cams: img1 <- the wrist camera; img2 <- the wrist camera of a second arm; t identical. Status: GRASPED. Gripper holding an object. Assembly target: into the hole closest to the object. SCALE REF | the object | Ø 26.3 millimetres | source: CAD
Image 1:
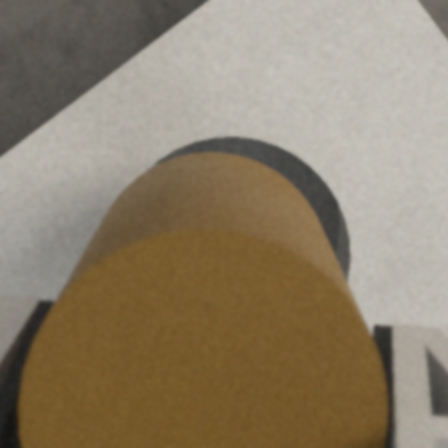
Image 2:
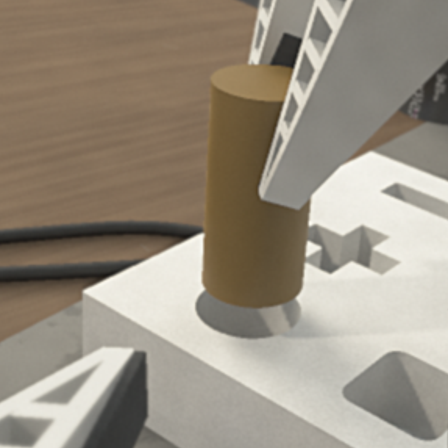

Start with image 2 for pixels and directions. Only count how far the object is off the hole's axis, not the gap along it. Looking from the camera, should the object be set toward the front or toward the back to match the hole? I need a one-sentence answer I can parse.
It should be set toward the back.
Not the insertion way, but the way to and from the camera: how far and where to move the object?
2.0 mm farther from the camera
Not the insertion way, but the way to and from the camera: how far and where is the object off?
2.0 mm too close to the camera
